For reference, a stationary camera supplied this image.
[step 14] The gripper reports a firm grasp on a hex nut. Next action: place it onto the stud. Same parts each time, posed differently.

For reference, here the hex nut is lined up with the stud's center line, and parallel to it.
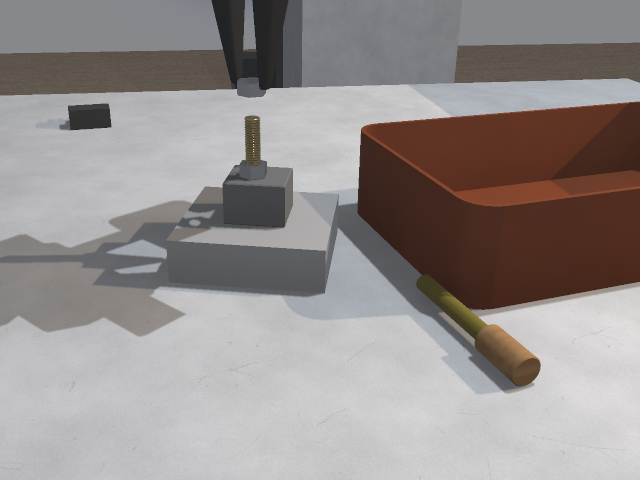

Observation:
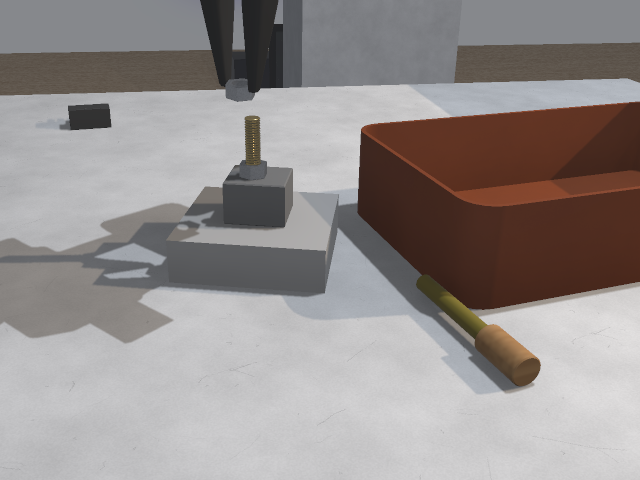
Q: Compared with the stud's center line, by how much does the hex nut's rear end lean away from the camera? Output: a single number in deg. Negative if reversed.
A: -6.2
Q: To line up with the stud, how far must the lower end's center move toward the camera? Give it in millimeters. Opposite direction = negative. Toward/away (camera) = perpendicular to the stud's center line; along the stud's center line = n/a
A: -4.6
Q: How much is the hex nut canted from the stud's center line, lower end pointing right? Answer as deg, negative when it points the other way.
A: -0.5
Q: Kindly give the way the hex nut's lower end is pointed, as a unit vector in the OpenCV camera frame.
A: [-0.04, 0.86, 0.51]
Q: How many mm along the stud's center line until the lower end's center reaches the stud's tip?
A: 11.4 mm
